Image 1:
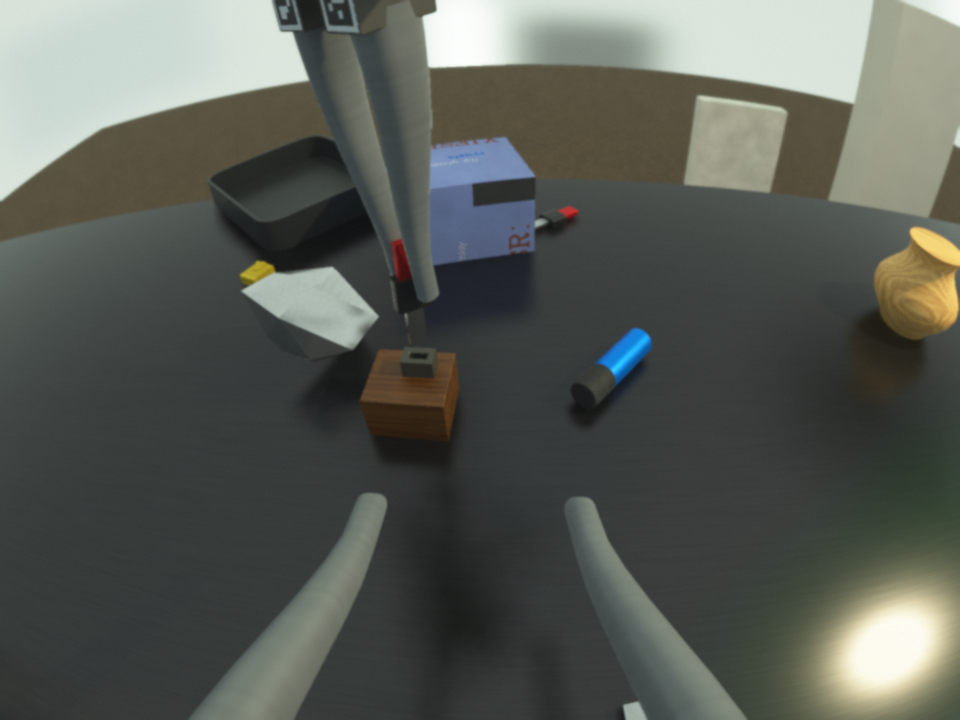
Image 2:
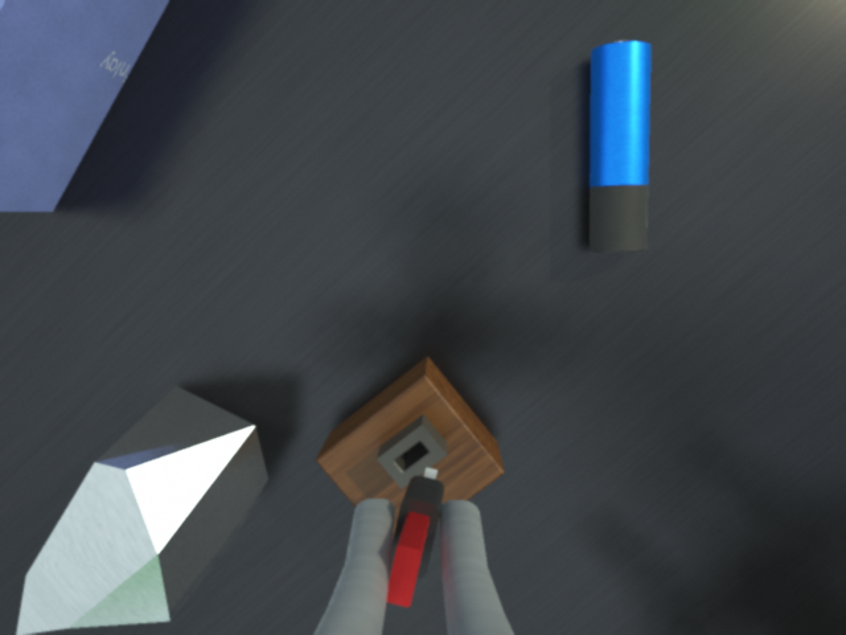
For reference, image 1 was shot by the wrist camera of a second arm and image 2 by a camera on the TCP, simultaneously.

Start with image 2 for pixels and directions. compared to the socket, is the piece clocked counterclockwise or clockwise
counterclockwise

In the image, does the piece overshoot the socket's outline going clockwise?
No.

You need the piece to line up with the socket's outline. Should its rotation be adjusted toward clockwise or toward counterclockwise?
It should be adjusted toward clockwise.

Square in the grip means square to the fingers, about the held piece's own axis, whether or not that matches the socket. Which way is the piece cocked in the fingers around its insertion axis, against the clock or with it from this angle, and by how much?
With the clock, 11°

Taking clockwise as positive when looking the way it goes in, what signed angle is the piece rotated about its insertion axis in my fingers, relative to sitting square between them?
11°

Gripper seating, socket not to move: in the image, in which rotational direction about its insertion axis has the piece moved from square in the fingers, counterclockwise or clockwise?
Clockwise

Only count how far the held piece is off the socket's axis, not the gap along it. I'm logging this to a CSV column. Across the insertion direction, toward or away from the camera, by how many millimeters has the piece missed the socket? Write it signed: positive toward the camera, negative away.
-1.3

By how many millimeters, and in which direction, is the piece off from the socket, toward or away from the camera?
1.3 mm away from the camera

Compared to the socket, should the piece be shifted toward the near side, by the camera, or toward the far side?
Toward the near side, 1.3 mm.

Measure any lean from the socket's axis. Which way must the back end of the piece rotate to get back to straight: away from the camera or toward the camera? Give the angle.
Away from the camera, 4°

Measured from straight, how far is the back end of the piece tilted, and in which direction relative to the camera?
4°, toward the camera

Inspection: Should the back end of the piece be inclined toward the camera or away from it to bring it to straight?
The back end should be inclined 4° away from the camera.

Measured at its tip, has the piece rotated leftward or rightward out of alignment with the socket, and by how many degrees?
Rightward, 4°

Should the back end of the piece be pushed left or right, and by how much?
Right, 4°

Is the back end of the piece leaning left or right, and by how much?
Left, 4°

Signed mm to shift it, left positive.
4.5 mm
